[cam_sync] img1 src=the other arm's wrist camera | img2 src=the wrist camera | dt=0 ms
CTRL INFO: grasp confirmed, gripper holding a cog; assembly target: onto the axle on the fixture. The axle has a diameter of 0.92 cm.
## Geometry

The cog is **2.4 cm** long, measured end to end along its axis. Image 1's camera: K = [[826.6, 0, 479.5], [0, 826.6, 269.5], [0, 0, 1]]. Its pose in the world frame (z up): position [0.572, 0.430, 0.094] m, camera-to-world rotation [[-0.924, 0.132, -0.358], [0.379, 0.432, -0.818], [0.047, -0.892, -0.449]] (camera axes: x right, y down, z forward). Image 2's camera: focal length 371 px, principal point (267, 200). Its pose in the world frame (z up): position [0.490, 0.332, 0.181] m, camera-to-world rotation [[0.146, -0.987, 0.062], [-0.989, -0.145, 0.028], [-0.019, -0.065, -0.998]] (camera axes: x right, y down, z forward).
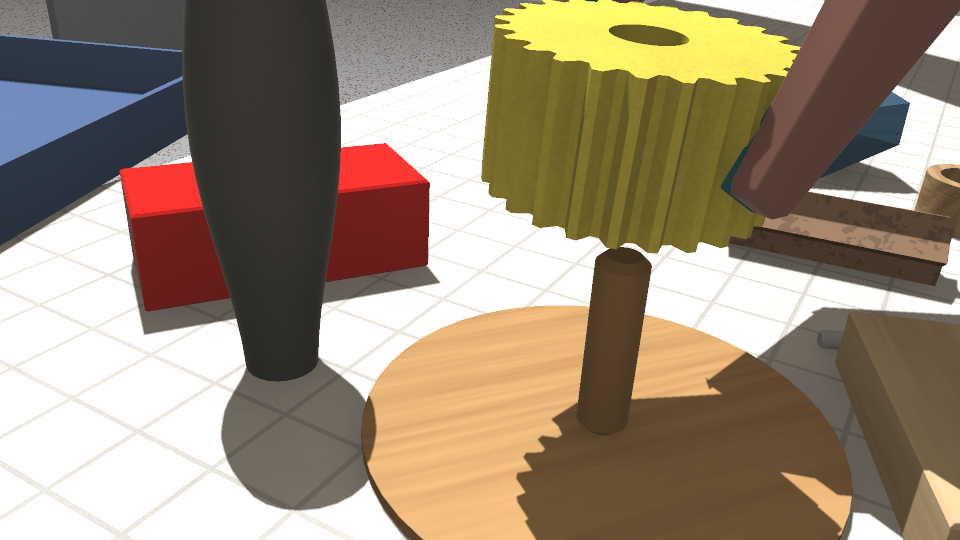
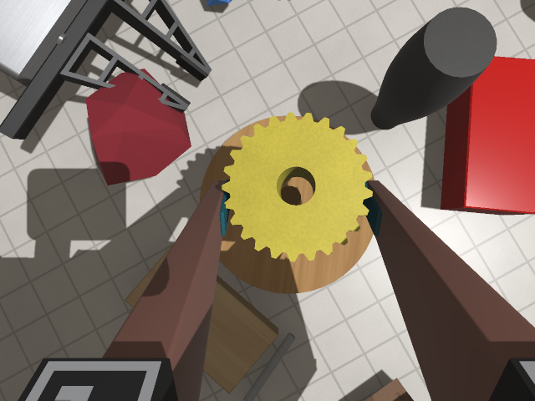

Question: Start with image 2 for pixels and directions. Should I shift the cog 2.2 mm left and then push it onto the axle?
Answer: Not yet. Swing the cog's top 4.0° right, pivoting on its leading end. Then make that move, and push it straight on.
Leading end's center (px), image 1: (621, 184)
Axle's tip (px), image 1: (624, 255)
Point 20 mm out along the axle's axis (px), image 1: (640, 136)
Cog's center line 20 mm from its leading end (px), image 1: (644, 59)
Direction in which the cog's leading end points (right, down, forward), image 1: [-0.08, 0.86, 0.50]
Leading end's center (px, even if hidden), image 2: (296, 192)
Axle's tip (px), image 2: (289, 197)
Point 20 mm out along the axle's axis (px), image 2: (291, 192)
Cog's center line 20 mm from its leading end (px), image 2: (296, 187)
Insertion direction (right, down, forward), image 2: [0.02, 0.07, 1.00]
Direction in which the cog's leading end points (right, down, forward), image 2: [0.09, 0.07, 0.99]
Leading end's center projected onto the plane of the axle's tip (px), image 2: (295, 195)
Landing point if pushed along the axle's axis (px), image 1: (612, 250)
